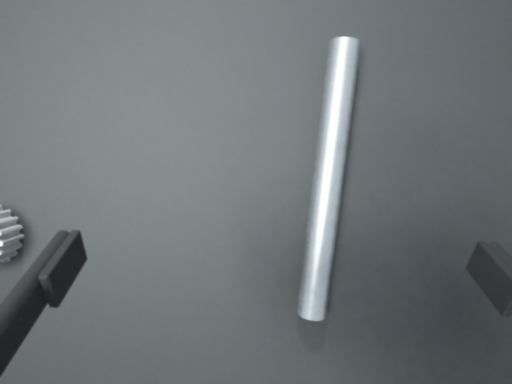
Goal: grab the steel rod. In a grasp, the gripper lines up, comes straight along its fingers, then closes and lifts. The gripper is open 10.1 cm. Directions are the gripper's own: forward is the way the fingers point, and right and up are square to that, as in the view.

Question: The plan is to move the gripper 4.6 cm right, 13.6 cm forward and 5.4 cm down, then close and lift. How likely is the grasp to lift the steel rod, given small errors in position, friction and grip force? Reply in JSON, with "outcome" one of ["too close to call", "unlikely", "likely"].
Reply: {"outcome": "likely"}

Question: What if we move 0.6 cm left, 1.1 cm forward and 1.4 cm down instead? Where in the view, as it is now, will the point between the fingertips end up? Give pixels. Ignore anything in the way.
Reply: (256, 261)

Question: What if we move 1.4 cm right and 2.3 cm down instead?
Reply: (320, 311)
